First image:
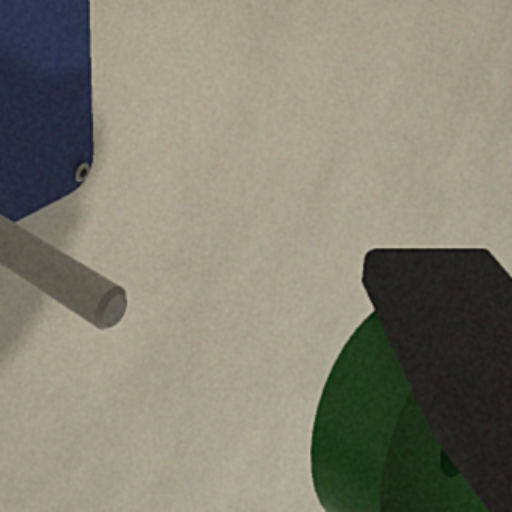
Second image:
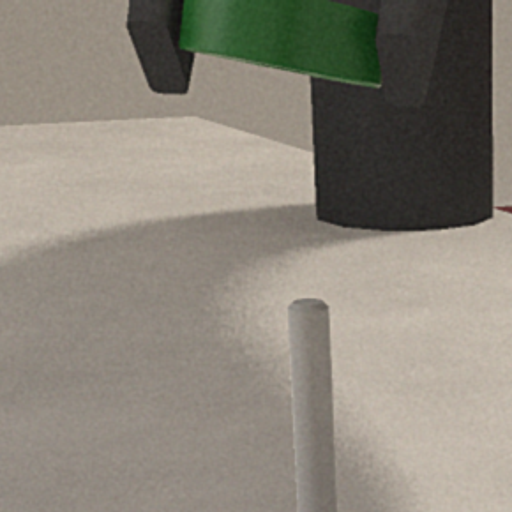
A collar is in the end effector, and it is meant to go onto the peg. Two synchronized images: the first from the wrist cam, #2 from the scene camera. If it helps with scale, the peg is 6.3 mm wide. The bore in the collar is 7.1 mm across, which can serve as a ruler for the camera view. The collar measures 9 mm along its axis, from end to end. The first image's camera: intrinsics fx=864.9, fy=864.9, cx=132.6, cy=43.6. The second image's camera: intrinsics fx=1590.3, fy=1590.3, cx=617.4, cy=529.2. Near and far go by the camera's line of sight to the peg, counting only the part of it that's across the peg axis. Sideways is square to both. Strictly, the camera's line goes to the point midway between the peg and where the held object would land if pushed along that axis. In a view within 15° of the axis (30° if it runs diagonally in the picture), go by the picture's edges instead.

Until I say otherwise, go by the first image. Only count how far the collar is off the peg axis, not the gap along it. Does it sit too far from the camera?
Yes.
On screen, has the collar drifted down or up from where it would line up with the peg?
Up
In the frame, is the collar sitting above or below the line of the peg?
Above
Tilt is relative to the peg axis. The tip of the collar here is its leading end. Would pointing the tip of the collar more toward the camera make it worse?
No
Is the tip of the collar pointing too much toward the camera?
No
